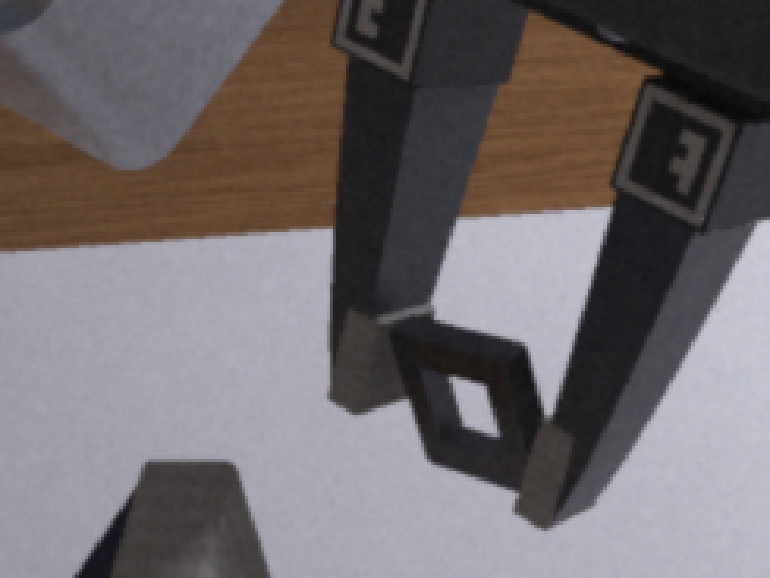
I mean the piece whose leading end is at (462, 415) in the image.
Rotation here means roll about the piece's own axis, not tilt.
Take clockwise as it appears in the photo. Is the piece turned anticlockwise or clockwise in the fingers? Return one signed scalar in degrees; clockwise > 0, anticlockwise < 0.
-19
